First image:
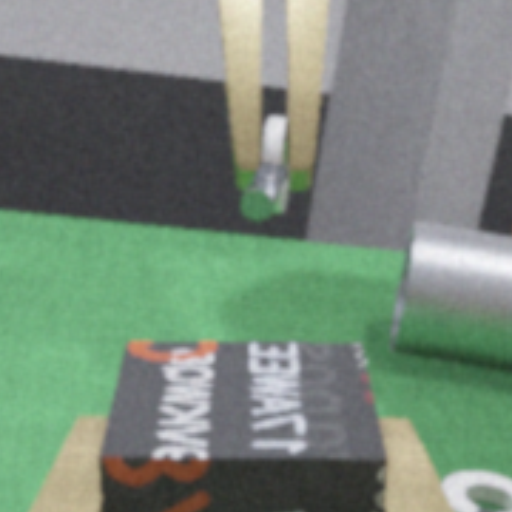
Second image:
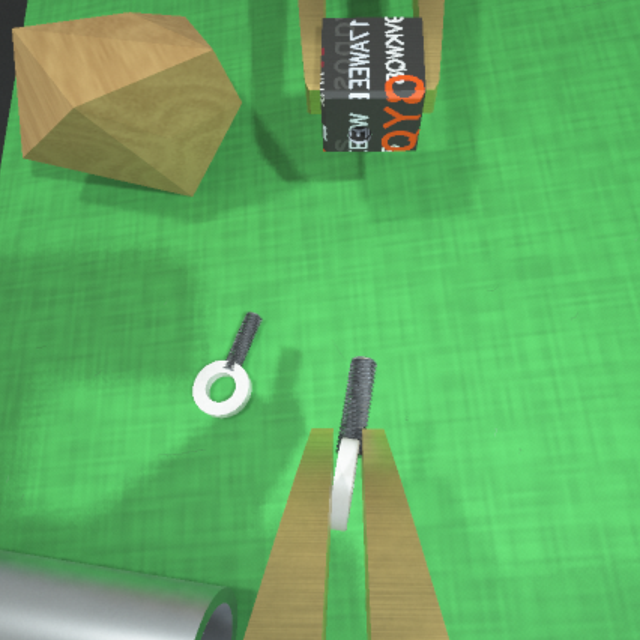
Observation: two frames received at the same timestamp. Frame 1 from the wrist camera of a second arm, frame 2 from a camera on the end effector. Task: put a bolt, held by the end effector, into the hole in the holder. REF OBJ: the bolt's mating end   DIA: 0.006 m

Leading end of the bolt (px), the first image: x=257, y=204
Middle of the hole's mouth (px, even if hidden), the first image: x=268, y=437
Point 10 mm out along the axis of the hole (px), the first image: x=266, y=397
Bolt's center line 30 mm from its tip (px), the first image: x=278, y=160
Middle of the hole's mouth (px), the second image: x=359, y=135
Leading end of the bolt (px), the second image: x=364, y=361
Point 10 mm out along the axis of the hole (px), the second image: x=359, y=165
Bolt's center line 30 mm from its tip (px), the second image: x=342, y=499
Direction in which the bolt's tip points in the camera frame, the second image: [0.16, -0.94, 0.31]
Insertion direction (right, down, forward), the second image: [0.01, -0.95, 0.32]
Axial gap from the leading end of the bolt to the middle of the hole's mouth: 68.4 mm
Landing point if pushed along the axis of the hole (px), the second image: x=363, y=113
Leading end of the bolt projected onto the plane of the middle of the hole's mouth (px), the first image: x=262, y=383

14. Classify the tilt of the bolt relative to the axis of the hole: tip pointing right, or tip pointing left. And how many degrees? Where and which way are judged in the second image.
Right, 9°

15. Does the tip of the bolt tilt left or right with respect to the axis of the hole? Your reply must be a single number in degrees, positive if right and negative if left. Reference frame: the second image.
9

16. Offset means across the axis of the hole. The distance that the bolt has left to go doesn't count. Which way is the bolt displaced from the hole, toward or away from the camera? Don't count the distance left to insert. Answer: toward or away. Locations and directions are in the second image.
toward

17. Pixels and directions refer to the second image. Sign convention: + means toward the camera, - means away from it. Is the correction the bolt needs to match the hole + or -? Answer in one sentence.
The correction is -.

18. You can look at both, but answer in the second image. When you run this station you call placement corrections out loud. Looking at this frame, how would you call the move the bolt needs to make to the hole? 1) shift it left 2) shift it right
1

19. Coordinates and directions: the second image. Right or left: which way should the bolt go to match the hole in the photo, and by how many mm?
Left, 0.9 mm

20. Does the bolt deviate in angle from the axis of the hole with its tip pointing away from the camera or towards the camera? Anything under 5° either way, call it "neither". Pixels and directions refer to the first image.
neither
